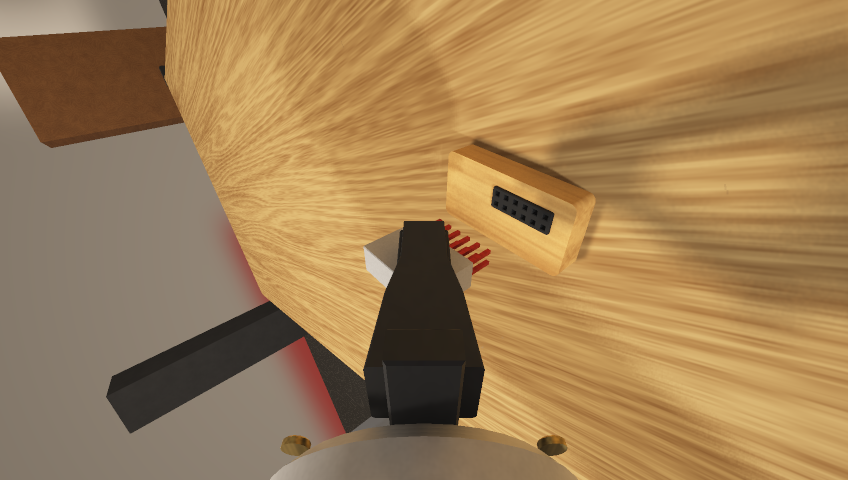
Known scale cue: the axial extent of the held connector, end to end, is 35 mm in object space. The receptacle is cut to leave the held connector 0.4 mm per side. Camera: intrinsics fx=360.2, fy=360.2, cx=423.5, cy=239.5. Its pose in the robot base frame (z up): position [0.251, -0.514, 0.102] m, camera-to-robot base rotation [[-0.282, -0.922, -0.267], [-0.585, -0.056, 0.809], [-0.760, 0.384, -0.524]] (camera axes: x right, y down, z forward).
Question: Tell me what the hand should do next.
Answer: It's lined up and straight, so push it straight in.

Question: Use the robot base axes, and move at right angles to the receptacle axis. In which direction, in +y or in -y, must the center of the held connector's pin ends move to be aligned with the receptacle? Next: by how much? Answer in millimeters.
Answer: 0 mm

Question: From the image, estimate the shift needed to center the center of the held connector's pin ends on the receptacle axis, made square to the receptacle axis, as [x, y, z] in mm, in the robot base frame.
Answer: [0.0, 0.0, 0.0]

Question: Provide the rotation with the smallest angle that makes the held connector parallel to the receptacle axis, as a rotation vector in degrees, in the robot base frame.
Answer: [0, 1, 0]
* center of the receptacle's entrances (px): (518, 210)
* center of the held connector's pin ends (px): (463, 240)
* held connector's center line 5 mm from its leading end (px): (454, 245)
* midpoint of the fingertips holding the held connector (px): (424, 255)
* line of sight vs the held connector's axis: 53.4°
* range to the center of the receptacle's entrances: 16.3 cm
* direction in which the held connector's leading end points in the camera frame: [0.76, -0.39, 0.52]
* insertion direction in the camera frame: [0.76, -0.38, 0.52]
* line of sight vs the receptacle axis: 43.2°
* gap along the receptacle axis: 34 mm
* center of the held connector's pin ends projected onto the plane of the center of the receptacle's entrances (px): (518, 210)
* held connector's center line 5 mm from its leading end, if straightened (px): (454, 245)
